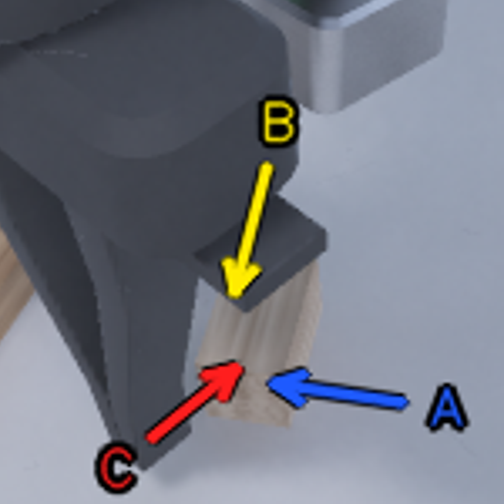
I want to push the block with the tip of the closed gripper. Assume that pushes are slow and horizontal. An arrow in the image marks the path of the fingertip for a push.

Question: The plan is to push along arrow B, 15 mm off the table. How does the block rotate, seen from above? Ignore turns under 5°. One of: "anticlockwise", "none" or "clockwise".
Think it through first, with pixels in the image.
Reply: The push goes from (266, 167) to (234, 291).
In the image, it goes mostly down.
The center of mass is at (262, 334). Projected to the push's height, it's at (261, 328).
The push's line passes left of the center of mass.
Pushing down, left of the center of mass, turns it counterclockwise.
Answer: anticlockwise
